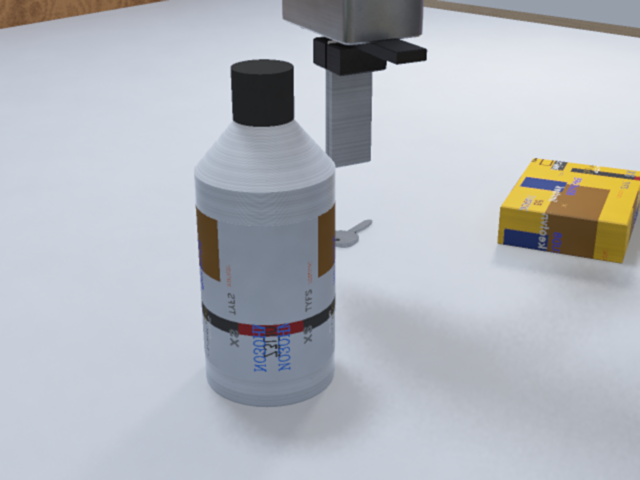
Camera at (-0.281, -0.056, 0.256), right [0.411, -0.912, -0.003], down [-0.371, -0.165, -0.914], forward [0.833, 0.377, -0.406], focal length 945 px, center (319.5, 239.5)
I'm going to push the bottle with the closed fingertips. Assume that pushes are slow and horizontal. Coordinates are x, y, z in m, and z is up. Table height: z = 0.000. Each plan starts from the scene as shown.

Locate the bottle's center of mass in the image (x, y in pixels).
(267, 256)

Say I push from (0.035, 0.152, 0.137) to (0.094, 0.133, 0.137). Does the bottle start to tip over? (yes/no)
yes

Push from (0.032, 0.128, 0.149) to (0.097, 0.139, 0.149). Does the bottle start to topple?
Yes.
